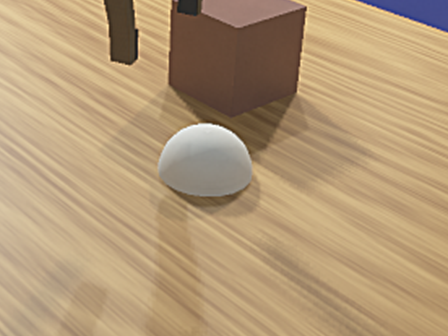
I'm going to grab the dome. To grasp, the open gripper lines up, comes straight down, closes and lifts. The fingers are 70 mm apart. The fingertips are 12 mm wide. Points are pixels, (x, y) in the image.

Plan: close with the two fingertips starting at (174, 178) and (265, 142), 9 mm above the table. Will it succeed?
Yes
